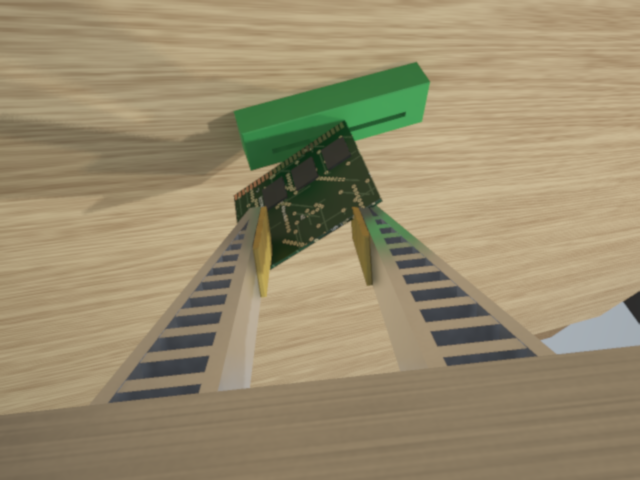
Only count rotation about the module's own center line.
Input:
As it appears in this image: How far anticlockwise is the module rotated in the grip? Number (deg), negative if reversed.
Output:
29
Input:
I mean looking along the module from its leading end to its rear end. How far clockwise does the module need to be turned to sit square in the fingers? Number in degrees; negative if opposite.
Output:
-29
